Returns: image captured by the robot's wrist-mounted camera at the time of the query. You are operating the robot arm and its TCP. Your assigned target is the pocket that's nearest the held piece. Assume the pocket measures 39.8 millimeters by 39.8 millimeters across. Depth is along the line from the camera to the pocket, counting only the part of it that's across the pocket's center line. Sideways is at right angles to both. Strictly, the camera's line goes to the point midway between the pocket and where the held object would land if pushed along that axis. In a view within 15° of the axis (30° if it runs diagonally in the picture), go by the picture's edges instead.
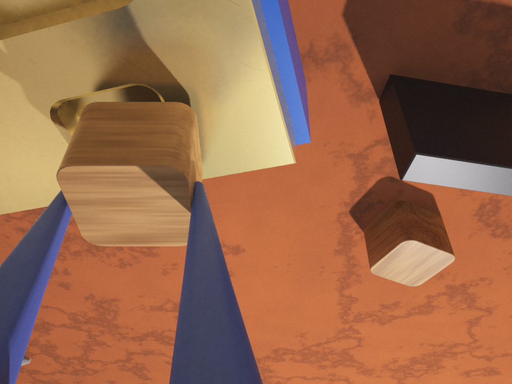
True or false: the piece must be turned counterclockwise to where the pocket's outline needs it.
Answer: True

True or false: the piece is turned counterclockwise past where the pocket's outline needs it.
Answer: False

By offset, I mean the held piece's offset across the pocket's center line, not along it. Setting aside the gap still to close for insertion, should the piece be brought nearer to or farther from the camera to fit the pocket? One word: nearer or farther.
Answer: farther

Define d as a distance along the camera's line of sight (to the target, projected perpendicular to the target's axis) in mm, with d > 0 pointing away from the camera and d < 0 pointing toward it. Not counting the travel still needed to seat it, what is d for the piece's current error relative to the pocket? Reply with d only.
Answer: -5.7

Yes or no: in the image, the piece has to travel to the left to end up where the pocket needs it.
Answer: Yes

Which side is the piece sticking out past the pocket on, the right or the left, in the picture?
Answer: right

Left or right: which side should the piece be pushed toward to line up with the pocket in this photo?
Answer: left

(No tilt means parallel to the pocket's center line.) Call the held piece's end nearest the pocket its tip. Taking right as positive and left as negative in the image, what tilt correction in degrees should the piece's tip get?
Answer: 2°

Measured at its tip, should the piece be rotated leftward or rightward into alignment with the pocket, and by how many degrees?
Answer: Rightward, 2°
